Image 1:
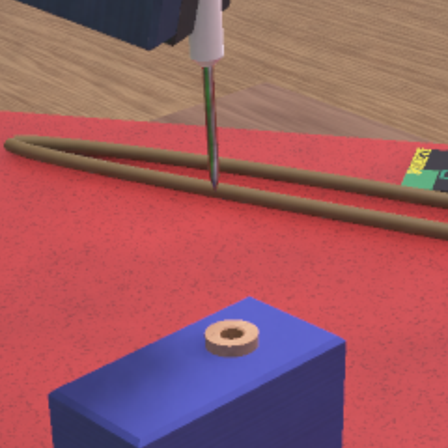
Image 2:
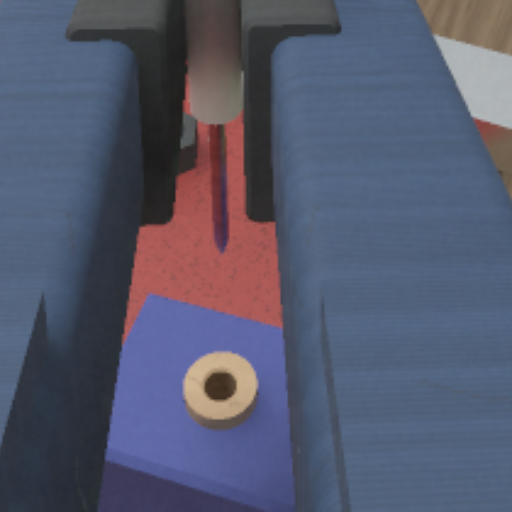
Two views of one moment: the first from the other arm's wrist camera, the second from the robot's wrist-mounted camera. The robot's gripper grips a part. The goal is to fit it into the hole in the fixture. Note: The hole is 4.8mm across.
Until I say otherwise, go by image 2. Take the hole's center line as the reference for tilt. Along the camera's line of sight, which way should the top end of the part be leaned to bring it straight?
Away from the camera

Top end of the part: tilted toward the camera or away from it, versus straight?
Toward

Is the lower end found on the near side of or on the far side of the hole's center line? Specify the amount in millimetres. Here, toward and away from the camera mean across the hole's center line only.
Near side, 2 mm

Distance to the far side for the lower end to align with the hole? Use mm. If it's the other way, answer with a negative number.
2

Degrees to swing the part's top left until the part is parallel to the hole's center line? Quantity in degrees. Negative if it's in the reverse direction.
1

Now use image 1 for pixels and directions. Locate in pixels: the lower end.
(215, 191)

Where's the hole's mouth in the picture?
(231, 332)

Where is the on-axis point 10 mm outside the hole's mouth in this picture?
(230, 288)

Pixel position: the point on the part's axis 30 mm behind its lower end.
(205, 32)

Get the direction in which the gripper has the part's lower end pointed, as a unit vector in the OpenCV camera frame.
[0.12, 0.80, 0.59]

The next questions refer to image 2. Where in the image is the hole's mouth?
(220, 384)

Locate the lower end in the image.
(222, 253)

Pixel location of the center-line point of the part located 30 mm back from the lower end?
(215, 79)

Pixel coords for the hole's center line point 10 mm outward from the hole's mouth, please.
(217, 341)

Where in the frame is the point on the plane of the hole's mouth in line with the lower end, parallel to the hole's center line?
(231, 396)

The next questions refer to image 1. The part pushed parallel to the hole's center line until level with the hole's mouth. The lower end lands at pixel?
(218, 334)
